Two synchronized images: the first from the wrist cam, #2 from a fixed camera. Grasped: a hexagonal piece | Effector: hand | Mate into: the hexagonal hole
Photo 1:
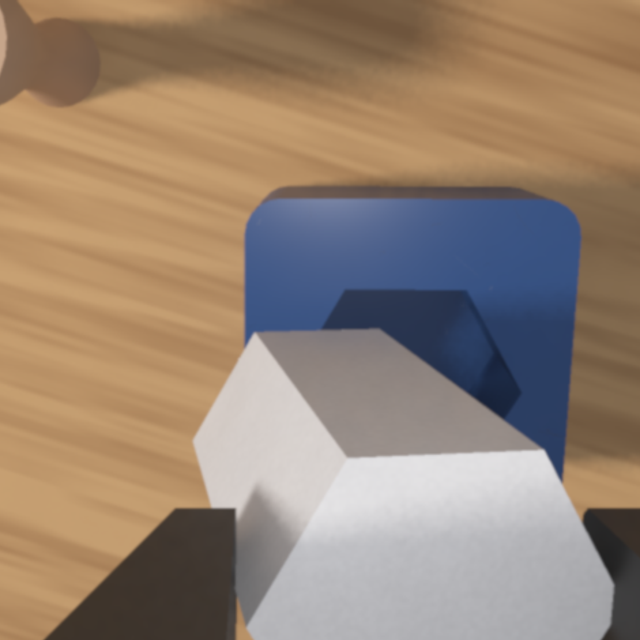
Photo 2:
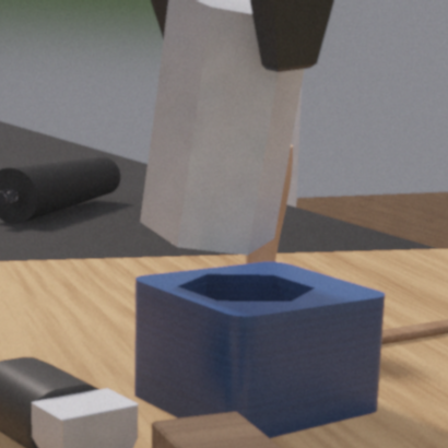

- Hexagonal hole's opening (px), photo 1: [402, 391]
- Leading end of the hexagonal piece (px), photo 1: [316, 435]
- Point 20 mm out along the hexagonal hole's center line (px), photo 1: [411, 423]
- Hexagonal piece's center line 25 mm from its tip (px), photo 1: [350, 486]
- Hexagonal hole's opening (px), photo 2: [247, 287]
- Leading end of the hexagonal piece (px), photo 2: [208, 230]
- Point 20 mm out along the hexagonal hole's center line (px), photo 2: [249, 218]
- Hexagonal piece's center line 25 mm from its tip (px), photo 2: [220, 147]
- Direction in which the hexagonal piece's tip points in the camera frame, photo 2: [-0.20, 0.90, 0.38]
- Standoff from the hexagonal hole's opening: 14 mm
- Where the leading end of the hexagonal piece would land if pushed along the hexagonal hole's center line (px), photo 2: [207, 278]
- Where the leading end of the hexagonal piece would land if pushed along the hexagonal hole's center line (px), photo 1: [316, 412]
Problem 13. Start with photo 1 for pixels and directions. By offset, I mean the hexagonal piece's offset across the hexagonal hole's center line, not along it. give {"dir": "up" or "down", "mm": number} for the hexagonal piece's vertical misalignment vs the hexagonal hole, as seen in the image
{"dir": "down", "mm": 4}
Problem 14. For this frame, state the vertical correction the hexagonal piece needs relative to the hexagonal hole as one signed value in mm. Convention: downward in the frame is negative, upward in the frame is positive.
+4 mm
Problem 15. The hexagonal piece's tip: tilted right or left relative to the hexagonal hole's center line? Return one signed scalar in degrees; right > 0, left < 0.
-11.5
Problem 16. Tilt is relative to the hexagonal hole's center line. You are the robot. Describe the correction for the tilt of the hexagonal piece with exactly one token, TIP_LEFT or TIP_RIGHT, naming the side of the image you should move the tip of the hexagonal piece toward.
TIP_RIGHT
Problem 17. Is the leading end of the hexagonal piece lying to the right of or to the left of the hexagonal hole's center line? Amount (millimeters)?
14 mm left
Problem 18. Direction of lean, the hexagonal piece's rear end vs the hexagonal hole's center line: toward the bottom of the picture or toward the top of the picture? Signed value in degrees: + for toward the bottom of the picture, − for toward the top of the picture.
-0.3
